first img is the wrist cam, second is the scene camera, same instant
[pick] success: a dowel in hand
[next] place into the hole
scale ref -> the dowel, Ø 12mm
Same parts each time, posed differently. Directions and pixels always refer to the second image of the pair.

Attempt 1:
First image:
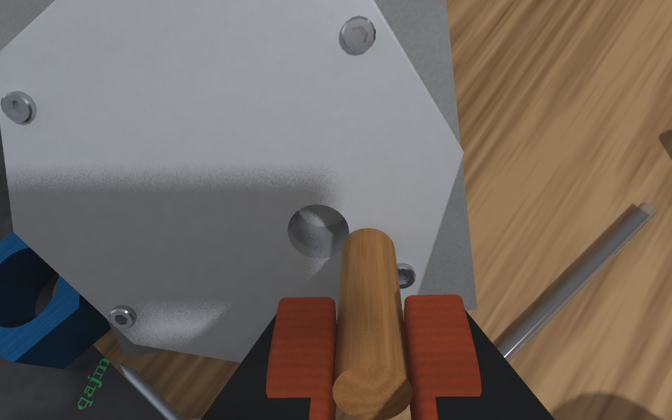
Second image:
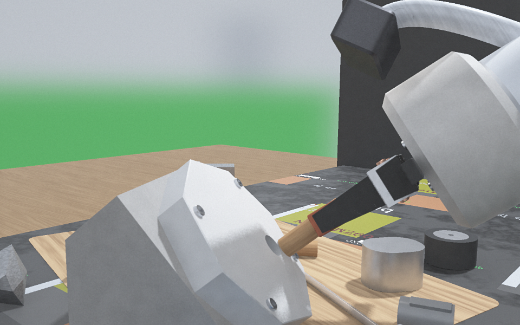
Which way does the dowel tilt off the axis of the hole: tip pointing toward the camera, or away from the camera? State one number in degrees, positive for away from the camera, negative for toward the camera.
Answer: 0.0
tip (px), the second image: (284, 248)
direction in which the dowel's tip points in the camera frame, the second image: [-0.76, 0.60, 0.26]

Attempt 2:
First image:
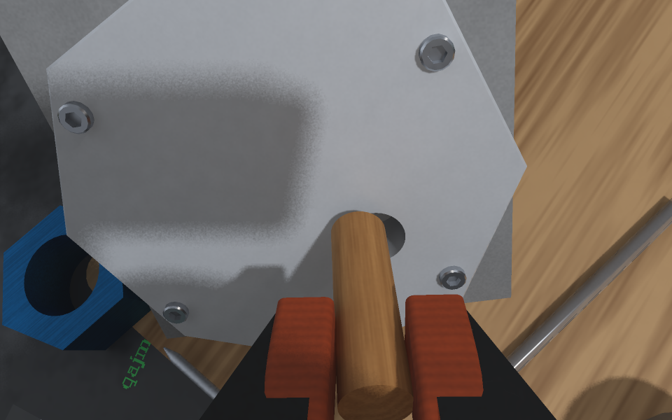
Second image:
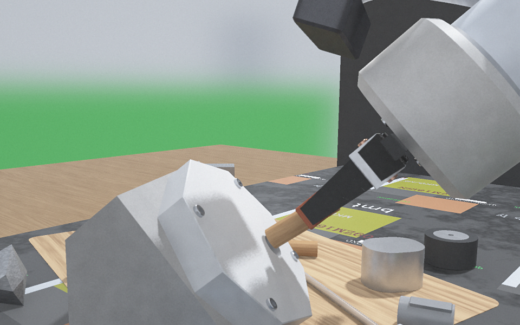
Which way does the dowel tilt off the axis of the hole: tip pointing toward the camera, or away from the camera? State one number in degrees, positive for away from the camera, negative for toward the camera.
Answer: -2.6
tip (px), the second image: (271, 238)
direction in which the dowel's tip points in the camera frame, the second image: [-0.81, 0.53, 0.23]

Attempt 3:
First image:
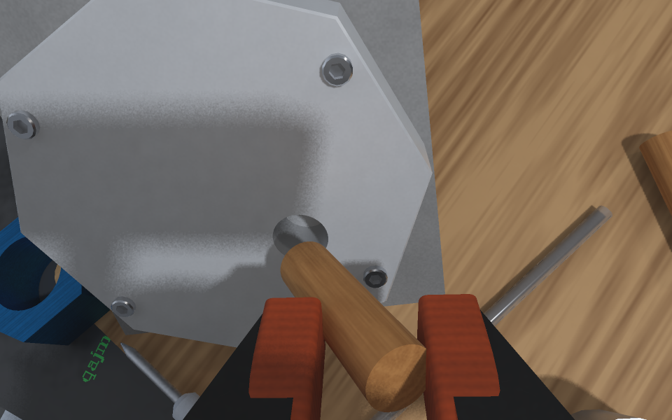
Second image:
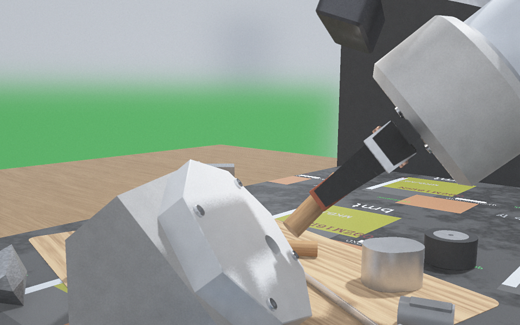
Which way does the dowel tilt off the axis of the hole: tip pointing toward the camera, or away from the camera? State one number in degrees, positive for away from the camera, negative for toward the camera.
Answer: -26.9
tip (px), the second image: (290, 229)
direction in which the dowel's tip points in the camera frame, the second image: [-0.71, 0.67, -0.22]

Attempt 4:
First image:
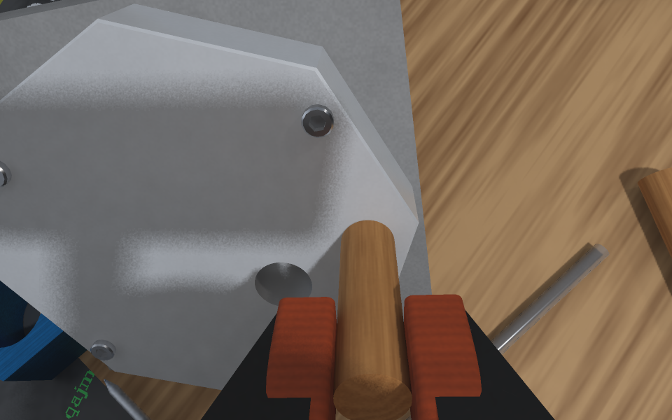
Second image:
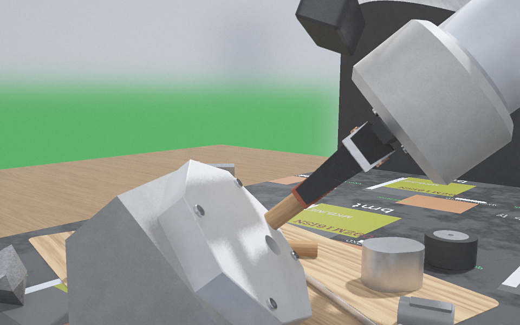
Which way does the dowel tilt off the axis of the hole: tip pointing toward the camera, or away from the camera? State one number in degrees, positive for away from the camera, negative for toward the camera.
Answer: -0.4
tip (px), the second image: (270, 221)
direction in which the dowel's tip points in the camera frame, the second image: [-0.76, 0.60, 0.25]
